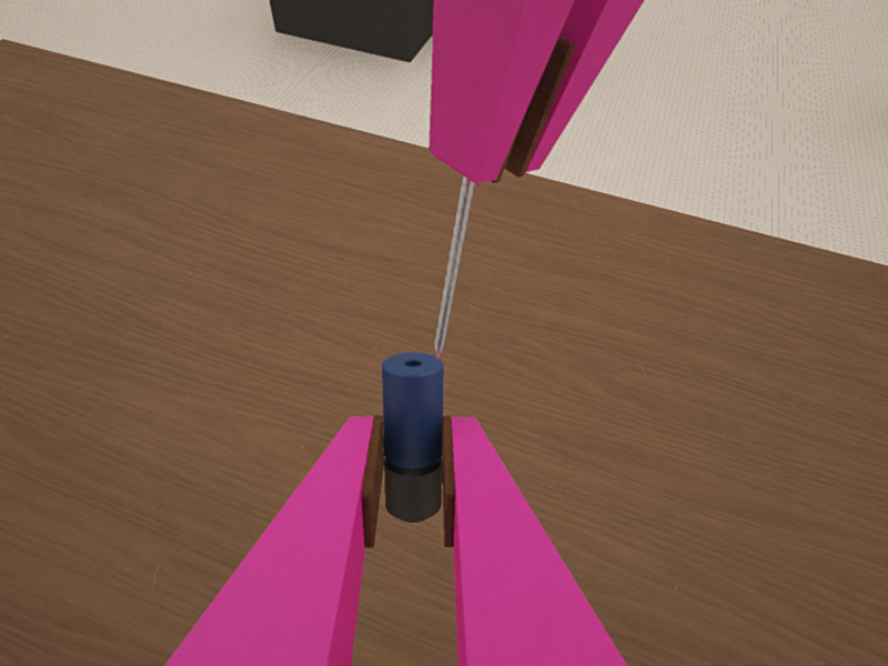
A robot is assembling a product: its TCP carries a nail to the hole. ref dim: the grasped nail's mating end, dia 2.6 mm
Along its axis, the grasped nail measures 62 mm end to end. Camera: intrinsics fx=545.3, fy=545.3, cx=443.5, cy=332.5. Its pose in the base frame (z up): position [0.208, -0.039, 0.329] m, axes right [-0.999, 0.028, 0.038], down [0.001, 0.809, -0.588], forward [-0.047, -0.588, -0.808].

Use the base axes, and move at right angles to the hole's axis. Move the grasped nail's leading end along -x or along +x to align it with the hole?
+x
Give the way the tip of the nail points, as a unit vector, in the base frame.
[0.17, 0.70, -0.70]
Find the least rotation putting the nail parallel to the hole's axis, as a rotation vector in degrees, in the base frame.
[-10, 8, 6]
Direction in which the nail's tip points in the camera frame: [-0.18, 0.97, 0.14]
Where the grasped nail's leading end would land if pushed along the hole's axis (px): x=435, y=369
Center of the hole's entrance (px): x=412, y=362
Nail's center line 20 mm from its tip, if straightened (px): x=437, y=267
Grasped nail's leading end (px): x=436, y=361
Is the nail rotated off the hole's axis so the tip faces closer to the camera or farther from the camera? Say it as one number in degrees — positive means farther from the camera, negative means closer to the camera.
-10
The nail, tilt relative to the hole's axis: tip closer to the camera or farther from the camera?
Closer
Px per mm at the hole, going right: 4.6
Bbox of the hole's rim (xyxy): [404, 359, 421, 366]
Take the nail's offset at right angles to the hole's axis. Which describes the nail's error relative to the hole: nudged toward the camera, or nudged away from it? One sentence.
It's nudged toward the camera.
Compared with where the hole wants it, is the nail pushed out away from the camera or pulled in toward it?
Pulled in
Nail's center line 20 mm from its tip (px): x=453, y=266
